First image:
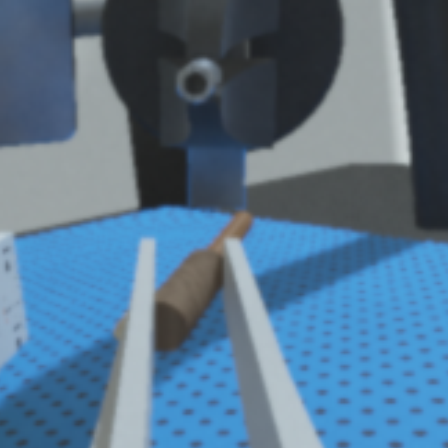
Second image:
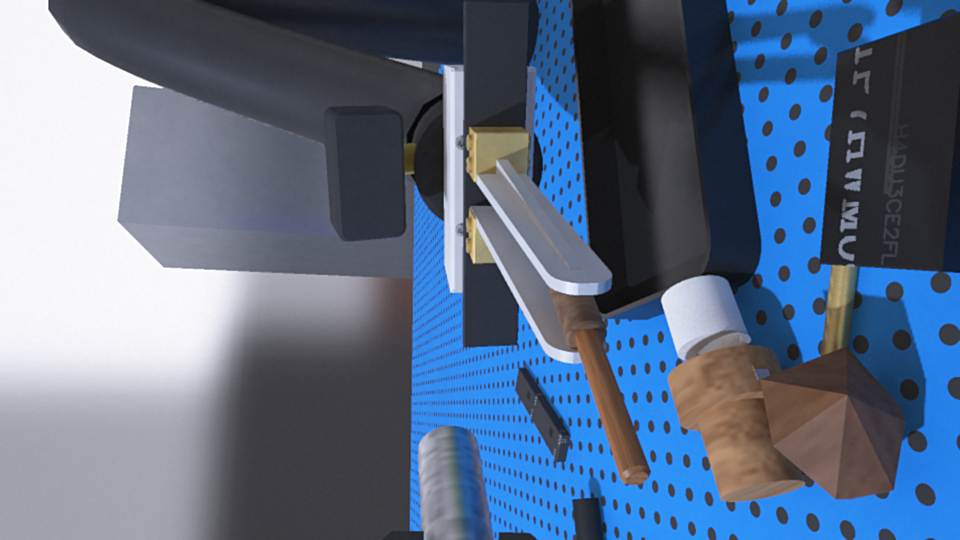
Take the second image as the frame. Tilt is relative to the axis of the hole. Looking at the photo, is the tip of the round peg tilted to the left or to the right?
To the left.
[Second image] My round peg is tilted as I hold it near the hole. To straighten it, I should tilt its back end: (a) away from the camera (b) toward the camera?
a
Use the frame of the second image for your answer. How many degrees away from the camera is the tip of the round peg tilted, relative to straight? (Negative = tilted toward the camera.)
10°
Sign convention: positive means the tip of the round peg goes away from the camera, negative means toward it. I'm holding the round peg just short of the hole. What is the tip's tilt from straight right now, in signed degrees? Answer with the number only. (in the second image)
10
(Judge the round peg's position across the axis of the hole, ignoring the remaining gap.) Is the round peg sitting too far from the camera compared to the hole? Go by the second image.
Yes
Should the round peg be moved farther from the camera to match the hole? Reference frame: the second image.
No
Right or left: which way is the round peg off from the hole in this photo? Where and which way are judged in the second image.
It's off to the right.
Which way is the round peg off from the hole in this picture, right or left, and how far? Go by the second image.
Right, 25 mm
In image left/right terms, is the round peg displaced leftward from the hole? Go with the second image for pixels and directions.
No
